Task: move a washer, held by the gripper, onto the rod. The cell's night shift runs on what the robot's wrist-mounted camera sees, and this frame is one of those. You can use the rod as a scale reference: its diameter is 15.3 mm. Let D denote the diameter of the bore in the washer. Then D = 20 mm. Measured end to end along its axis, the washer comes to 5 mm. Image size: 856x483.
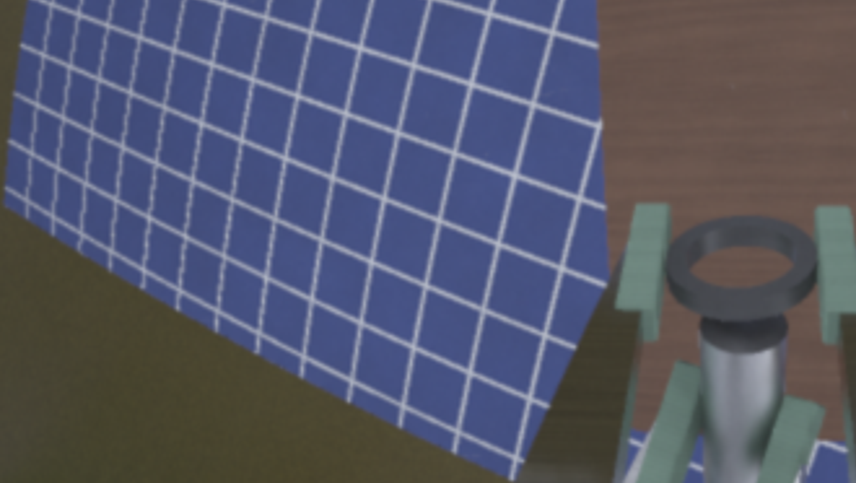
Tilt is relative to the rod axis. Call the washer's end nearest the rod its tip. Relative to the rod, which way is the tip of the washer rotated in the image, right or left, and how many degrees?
Right, 3 degrees

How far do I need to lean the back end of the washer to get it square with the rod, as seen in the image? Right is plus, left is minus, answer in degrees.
3°

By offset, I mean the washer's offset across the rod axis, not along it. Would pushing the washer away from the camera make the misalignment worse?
Yes

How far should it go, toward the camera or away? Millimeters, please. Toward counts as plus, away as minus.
+12.9 mm

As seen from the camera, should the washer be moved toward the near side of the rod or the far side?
near
